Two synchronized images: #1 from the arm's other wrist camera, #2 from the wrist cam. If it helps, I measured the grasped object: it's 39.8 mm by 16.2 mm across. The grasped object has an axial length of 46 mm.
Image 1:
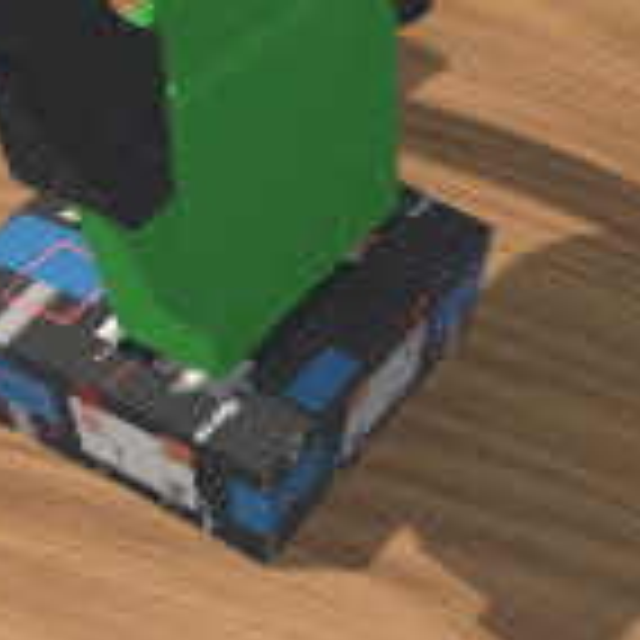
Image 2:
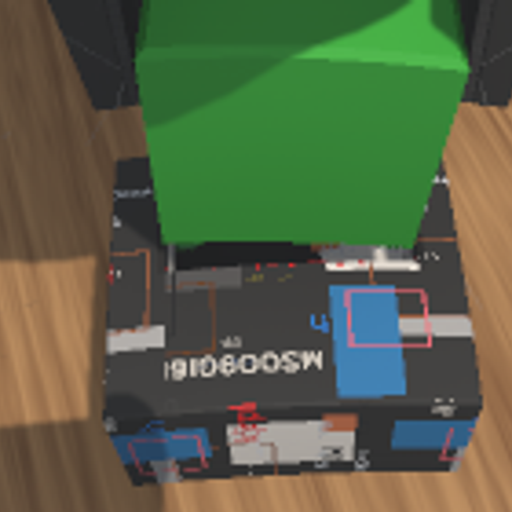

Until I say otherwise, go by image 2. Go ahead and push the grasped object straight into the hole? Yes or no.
No. Tilt the grasped object's rear end 3° left and 5° to the far side, pivoting on its lower end. Roll it 2° counterclockwise, as seen from its rear end. Move the grasped object 1.3 mm to the near side. Then slide it straight in.
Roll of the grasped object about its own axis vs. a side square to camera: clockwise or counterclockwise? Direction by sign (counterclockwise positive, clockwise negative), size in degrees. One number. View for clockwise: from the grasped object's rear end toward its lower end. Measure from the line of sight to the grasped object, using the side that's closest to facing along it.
3
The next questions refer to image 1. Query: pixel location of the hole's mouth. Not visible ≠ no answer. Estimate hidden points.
(256, 274)
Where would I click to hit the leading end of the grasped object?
(265, 269)
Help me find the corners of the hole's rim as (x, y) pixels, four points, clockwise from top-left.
(110, 342), (286, 174), (392, 221), (222, 396)
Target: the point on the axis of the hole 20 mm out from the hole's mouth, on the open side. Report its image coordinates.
(255, 173)
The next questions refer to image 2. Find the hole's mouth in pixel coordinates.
(288, 221)
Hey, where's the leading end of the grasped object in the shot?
(288, 209)
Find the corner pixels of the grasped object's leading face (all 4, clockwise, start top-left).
(175, 180), (399, 185), (403, 246), (171, 241)
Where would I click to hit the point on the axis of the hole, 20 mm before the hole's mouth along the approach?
(285, 140)
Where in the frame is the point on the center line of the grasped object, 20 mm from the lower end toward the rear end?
(293, 134)
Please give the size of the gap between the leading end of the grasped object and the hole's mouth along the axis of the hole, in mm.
1.9 mm
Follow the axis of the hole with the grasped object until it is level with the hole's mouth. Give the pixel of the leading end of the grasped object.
(288, 216)
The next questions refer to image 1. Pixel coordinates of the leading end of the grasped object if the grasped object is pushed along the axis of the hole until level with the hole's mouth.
(265, 278)
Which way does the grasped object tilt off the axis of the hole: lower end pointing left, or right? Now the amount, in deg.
right, 6°
